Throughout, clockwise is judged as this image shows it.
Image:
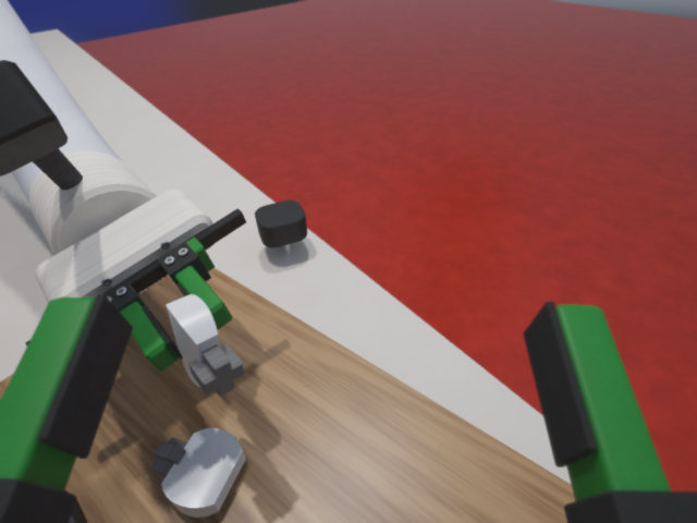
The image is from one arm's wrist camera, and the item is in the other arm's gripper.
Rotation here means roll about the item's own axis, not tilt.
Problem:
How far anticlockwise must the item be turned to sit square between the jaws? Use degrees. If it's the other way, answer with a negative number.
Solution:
17

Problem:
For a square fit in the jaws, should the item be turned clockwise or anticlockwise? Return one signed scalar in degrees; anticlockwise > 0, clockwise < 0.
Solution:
17
